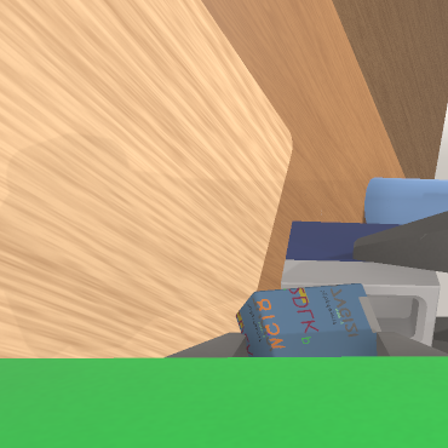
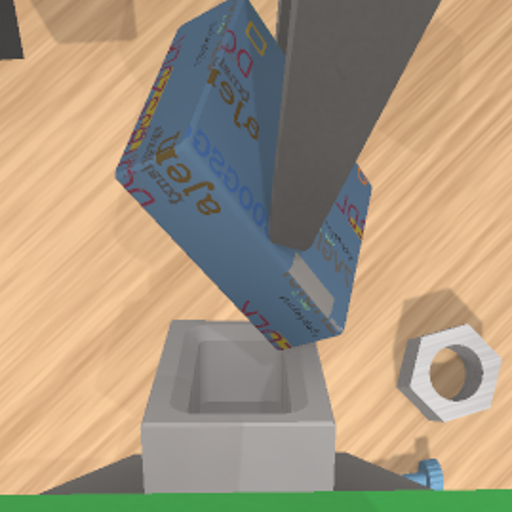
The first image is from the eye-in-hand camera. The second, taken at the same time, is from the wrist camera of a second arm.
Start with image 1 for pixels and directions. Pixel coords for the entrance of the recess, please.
[359, 321]
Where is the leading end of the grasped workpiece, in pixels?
[301, 297]
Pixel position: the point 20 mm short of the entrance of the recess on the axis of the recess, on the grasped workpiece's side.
[362, 366]
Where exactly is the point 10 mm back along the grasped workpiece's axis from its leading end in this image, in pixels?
[314, 334]
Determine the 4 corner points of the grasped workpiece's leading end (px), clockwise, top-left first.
[254, 291], [360, 282], [339, 303], [236, 314]
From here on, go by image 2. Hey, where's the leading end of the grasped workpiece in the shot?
[327, 266]
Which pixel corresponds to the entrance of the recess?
[240, 363]
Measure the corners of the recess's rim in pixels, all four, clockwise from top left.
[198, 328], [283, 328], [293, 407], [184, 407]
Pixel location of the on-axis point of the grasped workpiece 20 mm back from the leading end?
[253, 172]
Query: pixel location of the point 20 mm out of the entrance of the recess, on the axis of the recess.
[238, 221]
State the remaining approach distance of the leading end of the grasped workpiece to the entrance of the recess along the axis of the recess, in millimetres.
10.5 mm
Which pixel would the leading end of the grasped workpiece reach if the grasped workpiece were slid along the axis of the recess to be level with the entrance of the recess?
[325, 330]
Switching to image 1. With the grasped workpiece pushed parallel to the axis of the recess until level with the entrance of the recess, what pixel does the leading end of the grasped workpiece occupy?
[303, 277]
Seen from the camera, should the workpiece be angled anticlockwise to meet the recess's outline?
Yes
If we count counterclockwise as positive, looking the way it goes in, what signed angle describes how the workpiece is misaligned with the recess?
-23°
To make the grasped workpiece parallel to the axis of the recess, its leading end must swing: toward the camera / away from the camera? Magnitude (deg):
Away, 38°
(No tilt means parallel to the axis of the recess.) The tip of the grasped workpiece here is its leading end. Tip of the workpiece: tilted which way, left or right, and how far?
21° to the left
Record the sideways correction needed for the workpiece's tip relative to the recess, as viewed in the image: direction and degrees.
Right, 21°
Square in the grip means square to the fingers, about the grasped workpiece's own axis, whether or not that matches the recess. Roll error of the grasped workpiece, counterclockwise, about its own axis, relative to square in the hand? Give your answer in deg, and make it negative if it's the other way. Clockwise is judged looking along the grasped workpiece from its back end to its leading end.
-30
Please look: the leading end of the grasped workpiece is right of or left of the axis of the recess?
Left
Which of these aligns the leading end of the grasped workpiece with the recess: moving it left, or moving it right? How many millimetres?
Right, 15.3 mm
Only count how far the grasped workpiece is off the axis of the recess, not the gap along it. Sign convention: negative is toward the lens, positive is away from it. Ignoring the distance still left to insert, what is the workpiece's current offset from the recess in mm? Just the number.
-13.6
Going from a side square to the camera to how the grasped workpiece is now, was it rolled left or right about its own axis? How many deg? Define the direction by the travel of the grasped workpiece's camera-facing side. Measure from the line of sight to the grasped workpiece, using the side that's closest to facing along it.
Right, 36°
